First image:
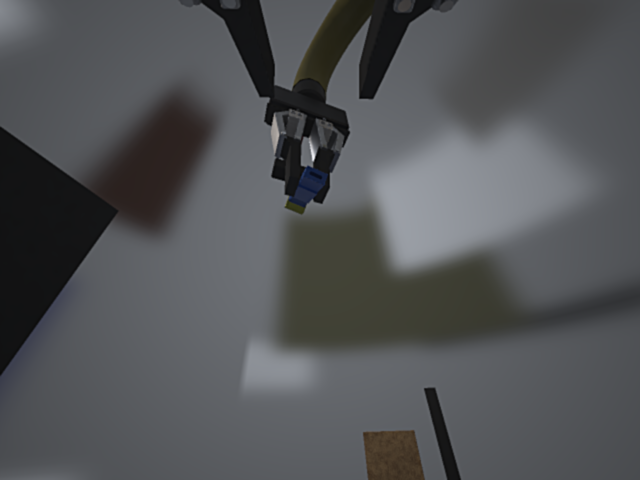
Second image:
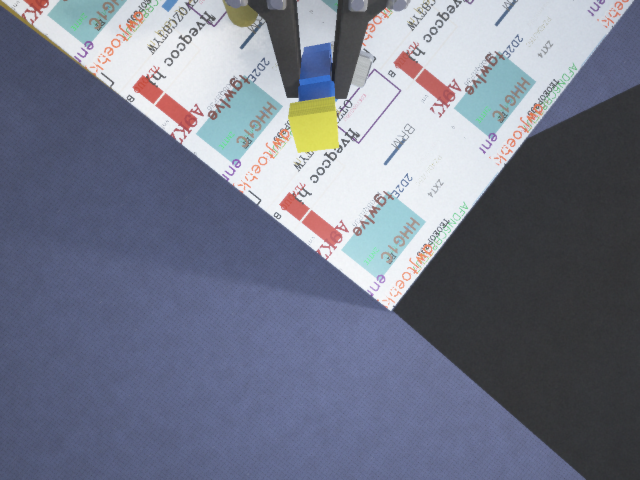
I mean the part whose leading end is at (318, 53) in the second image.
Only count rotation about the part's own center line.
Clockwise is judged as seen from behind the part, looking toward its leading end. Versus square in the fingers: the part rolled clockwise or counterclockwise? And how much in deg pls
10 degrees counterclockwise
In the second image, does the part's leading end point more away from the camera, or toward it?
Away
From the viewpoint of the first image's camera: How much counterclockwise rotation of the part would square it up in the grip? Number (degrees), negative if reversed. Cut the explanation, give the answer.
+10
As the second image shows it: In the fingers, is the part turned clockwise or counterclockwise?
Counterclockwise
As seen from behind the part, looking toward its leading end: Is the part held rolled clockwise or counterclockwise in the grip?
Counterclockwise
